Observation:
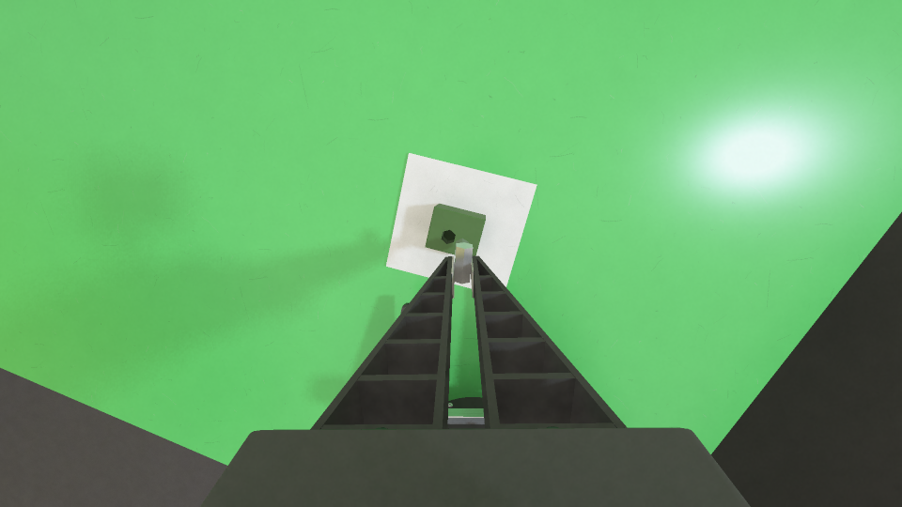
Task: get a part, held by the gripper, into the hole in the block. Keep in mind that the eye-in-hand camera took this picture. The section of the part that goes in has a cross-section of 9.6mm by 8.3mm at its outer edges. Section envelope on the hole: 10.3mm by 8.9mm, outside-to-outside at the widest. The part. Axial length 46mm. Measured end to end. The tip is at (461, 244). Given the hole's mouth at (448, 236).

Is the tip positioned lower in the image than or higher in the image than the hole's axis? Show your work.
Tip at (461, 244), hole at (448, 236)
Gap along the axis ≈ 12.5 mm
Pushed straight in, it lands at (462, 241)
Its miss has a component of 3.9 px down in the image
Scale that way ≈ 1.46 px/mm
Offset = 3.9 / 1.46 = 2.7 mm
Final answer: lower
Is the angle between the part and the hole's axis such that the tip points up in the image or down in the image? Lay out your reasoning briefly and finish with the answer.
Tip at (461, 244)
30 mm back along its center line: (462, 263)
If it were straight, that would be at (458, 255)
The difference has a component of 7.2 px down in the image
At about 1.76 px/mm, that's 7.2 / 1.76 = 4.1 mm
Its rear end leans asin(4.1 / 30) = 8° that way, so its tip points up in the image
Final answer: up
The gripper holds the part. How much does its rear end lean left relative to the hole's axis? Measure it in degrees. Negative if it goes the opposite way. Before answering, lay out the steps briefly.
Tip at (461, 244)
30 mm back along its center line: (462, 263)
If it were straight, that would be at (458, 255)
The difference has a component of 3.8 px right
At about 1.81 px/mm, that's 3.8 / 1.81 = 2.1 mm
Its rear end leans asin(2.1 / 30) = 4° that way, so its tip points left
Final answer: -4
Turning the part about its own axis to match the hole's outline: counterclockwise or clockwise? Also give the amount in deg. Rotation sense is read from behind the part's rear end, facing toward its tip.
clockwise, 10 deg
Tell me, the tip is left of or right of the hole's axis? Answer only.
right
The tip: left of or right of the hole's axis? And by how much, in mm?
right, 9.9 mm
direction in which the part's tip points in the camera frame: [0.02, -0.36, 0.93]
